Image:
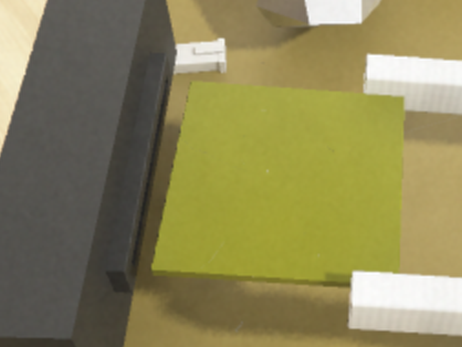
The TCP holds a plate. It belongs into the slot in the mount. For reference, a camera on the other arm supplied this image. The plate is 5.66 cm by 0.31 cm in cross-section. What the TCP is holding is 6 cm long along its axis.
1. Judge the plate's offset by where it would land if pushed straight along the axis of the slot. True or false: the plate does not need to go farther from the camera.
False
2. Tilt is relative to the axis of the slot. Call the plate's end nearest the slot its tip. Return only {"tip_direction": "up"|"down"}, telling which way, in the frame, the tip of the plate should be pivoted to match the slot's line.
{"tip_direction": "down"}
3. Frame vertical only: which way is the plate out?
Toward the bottom
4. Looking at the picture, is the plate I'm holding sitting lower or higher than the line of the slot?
lower
